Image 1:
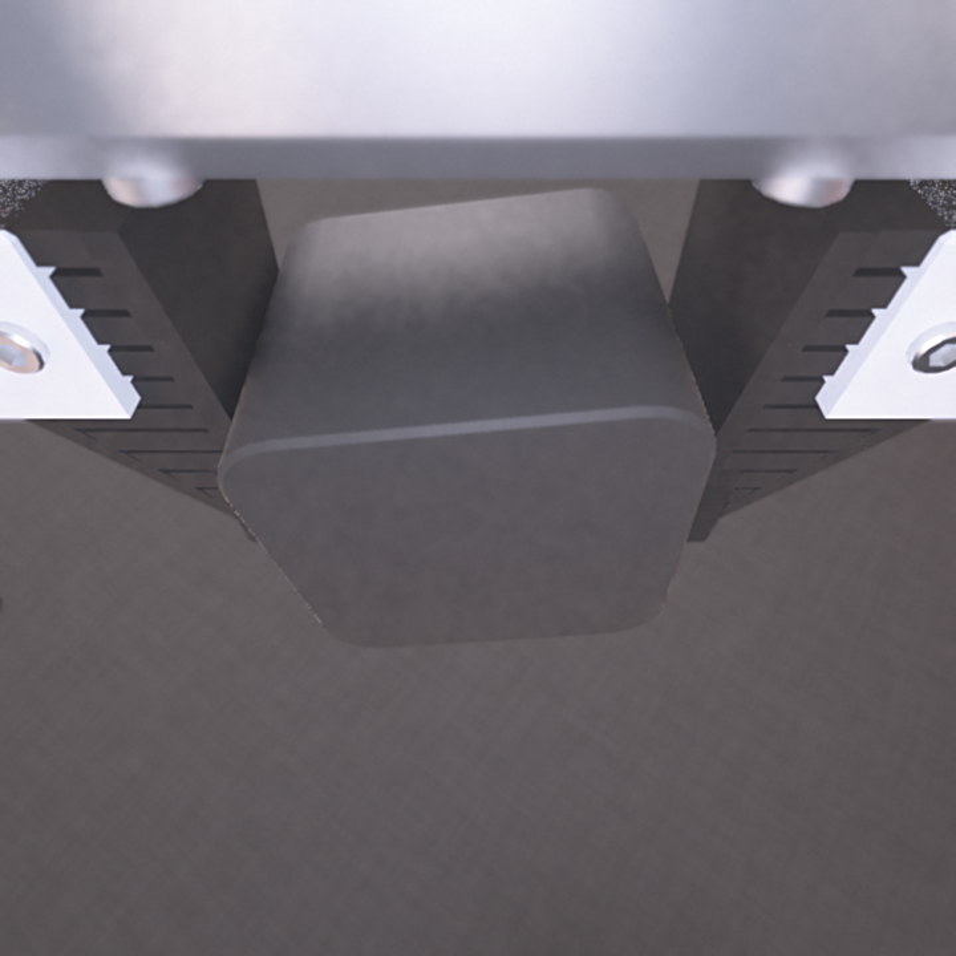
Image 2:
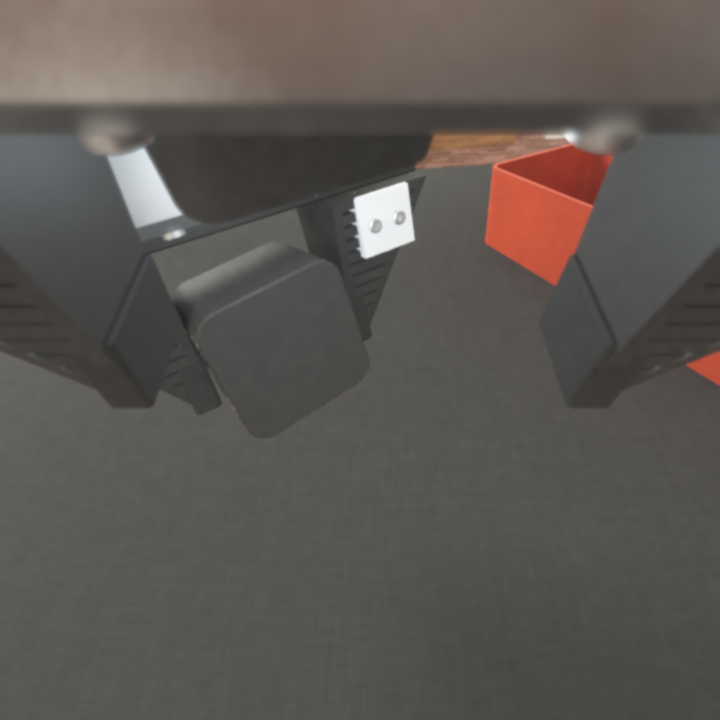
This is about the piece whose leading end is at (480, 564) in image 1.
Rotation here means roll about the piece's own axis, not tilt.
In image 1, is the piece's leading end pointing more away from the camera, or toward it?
Toward
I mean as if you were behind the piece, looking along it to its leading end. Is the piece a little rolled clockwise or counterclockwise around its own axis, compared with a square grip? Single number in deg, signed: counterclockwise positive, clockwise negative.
-6
